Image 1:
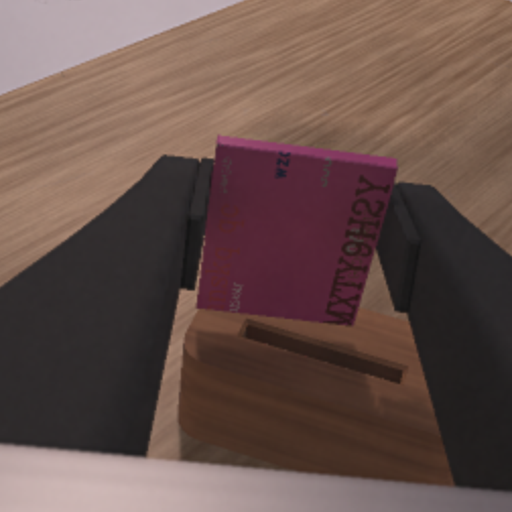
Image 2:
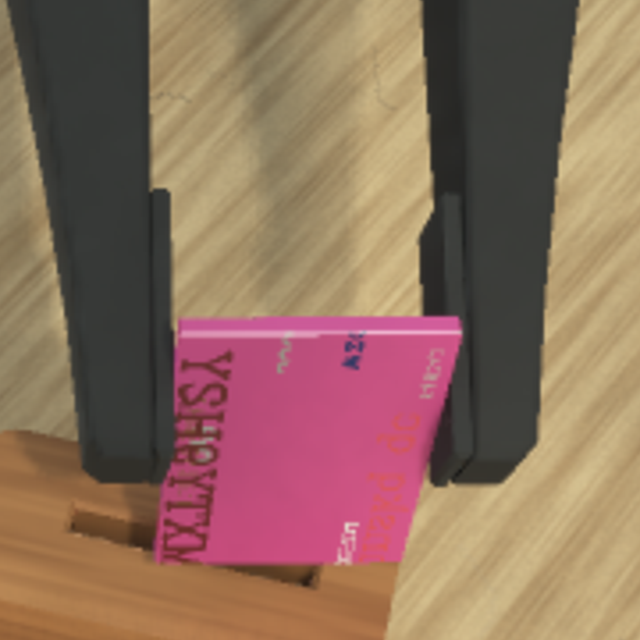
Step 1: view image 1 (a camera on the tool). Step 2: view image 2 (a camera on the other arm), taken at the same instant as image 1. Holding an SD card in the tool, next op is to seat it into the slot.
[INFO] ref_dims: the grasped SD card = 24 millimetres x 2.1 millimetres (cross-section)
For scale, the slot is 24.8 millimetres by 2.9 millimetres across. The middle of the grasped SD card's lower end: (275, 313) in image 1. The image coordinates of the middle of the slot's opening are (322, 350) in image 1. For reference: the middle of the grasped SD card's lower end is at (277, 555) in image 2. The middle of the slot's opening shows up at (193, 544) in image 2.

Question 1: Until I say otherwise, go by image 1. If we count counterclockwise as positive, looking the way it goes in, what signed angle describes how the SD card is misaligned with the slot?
15°

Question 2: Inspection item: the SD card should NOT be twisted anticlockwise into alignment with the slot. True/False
True

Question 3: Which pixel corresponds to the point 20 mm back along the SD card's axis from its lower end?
(294, 217)

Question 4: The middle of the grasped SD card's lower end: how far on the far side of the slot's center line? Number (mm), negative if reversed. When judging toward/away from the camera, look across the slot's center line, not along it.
2.6

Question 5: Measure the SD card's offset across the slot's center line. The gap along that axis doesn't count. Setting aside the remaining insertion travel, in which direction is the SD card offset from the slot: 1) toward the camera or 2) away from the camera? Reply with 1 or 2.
2

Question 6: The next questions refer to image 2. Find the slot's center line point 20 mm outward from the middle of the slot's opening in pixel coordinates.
(217, 423)

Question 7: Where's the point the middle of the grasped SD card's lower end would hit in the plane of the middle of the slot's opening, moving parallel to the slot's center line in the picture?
(272, 574)

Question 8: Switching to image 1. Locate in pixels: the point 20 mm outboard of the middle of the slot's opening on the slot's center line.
(342, 249)

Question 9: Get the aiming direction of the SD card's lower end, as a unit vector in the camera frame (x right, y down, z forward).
[-0.15, 0.78, 0.60]

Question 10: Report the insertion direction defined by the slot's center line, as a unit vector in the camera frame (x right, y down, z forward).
[-0.12, 0.83, 0.54]

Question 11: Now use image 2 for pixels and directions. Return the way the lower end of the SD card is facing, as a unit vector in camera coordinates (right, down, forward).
[-0.02, 0.57, 0.82]

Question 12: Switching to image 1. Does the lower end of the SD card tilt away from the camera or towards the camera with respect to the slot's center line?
Away

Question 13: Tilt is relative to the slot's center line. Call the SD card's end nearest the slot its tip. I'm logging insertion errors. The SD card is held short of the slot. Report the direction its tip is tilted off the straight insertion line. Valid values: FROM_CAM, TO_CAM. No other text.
FROM_CAM

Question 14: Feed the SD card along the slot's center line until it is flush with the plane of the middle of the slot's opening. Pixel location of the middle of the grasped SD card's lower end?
(272, 329)

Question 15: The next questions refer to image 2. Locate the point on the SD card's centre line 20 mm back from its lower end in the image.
(302, 419)

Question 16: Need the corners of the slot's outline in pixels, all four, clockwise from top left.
(76, 505), (317, 561), (312, 584), (69, 528)

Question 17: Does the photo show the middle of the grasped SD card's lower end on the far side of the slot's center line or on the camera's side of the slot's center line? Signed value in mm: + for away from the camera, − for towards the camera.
-1.5

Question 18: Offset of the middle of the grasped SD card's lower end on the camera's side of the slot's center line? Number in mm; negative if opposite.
1.5
